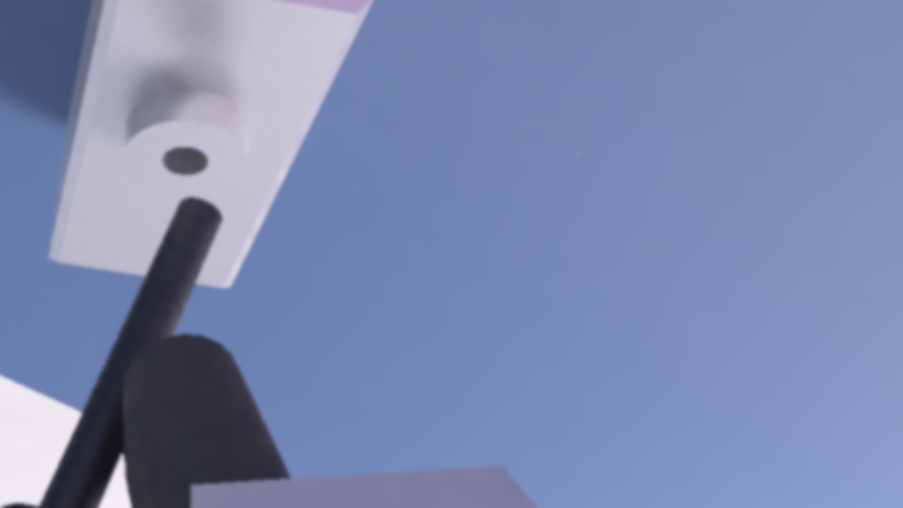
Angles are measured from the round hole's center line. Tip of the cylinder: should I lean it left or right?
Left.
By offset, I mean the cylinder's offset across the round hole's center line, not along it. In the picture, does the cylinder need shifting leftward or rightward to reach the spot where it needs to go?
It needs shifting leftward.
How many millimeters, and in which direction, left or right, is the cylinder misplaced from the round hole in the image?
2.1 mm, right
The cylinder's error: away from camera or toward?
Toward the camera.
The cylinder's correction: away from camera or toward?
Away from the camera.
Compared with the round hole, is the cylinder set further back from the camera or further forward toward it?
Further forward
